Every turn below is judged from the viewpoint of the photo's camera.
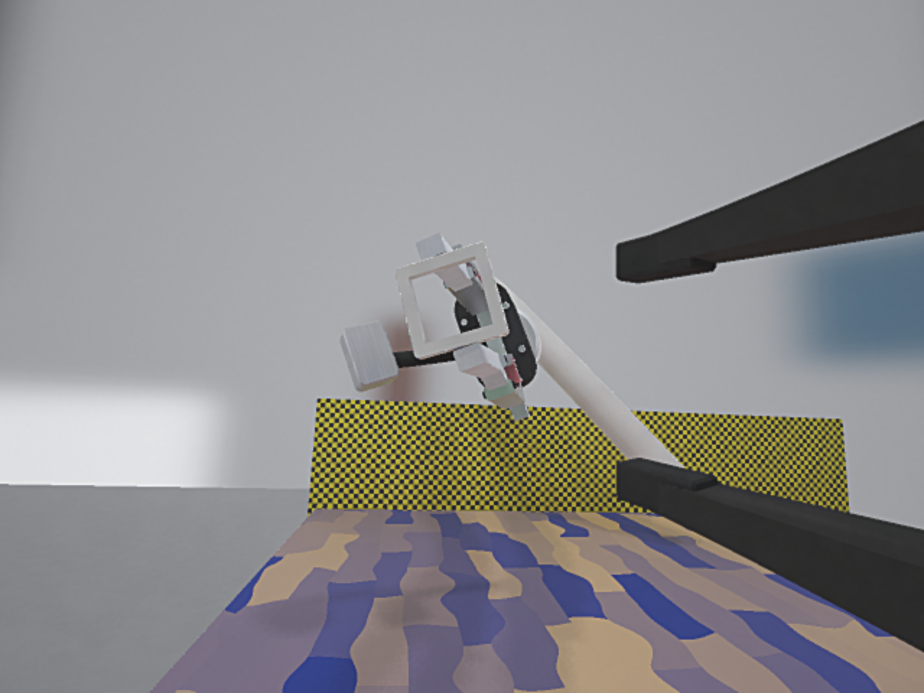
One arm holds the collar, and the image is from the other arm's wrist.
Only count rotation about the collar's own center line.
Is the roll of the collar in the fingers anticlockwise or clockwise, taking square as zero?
Clockwise
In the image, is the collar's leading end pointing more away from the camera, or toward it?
Toward
